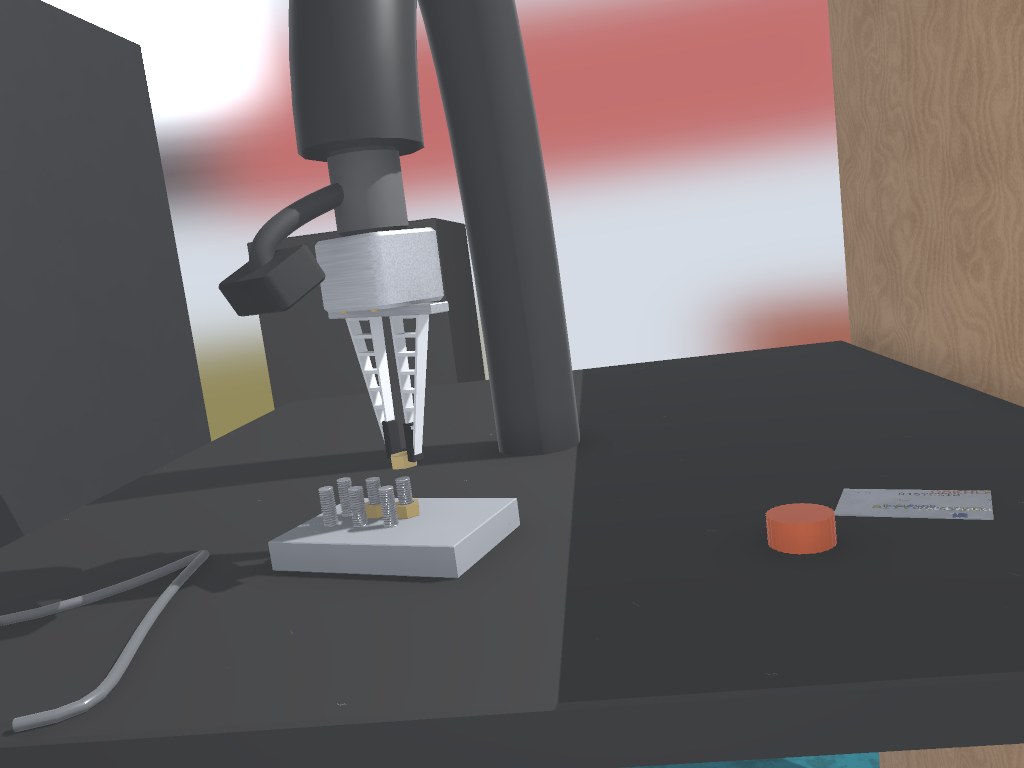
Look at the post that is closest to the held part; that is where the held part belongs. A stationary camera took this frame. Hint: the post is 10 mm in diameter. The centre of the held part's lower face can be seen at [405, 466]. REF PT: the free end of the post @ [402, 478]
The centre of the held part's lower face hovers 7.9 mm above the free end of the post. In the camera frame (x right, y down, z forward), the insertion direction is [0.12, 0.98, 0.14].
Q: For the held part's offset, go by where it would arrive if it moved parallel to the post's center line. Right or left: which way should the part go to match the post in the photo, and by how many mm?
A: Left, 3 mm

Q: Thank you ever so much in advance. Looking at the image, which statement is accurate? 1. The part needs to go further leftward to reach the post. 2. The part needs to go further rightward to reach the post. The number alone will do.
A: 1

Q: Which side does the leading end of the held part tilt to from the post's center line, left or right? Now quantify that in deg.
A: Right, 2 degrees
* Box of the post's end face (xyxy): [395, 476, 409, 480]
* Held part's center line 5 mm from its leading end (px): [403, 458]
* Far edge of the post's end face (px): [402, 476]
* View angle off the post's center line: 77 degrees
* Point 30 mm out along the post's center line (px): [395, 434]
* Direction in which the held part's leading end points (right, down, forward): [0.16, 0.98, 0.11]
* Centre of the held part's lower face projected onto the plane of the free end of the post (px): [406, 477]
